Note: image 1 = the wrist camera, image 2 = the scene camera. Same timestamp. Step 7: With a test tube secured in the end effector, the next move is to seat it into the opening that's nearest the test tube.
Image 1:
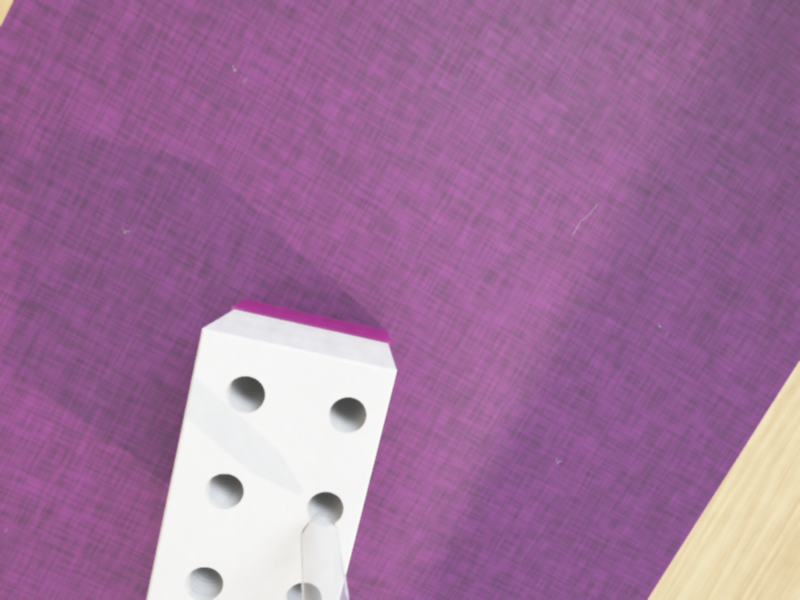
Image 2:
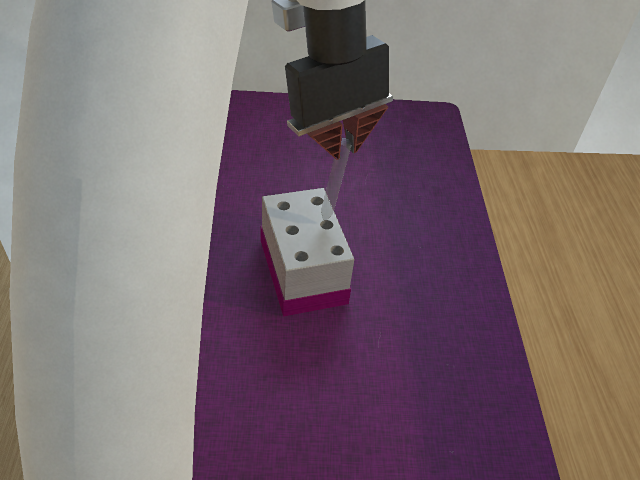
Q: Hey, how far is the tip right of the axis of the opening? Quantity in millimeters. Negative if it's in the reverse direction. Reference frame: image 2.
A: -2.4

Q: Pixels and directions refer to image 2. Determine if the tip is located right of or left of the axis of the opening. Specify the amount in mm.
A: 2.4 mm left

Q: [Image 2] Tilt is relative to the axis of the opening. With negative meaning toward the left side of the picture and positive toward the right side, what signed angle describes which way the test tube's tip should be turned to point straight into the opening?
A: +6.5°

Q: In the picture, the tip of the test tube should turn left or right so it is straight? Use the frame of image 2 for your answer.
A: right

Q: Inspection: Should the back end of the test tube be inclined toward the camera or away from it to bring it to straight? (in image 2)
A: The back end should be inclined 3.1° toward the camera.

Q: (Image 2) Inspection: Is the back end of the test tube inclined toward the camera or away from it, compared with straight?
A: The back end is inclined 3.1° away from the camera.

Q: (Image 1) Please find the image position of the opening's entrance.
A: (325, 509)

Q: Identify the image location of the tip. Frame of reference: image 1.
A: (317, 516)

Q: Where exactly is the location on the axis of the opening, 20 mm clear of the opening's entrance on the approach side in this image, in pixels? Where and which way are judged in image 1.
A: (321, 541)

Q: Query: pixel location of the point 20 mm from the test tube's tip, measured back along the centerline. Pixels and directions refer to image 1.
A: (321, 551)

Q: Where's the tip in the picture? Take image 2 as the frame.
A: (324, 220)

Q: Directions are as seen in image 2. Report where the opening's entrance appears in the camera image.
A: (326, 224)

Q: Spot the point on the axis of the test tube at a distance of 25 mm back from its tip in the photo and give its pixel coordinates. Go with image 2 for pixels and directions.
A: (329, 203)

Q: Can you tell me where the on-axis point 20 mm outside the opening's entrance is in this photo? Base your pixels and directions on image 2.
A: (328, 211)

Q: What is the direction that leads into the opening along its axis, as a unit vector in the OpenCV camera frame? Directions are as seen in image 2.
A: [-0.07, 0.69, 0.72]

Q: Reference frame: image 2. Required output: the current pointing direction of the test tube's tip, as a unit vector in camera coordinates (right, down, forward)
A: [-0.18, 0.71, 0.68]

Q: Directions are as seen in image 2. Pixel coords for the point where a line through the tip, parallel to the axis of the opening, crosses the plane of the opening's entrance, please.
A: (324, 224)

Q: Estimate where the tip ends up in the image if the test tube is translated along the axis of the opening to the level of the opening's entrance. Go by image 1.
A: (319, 507)
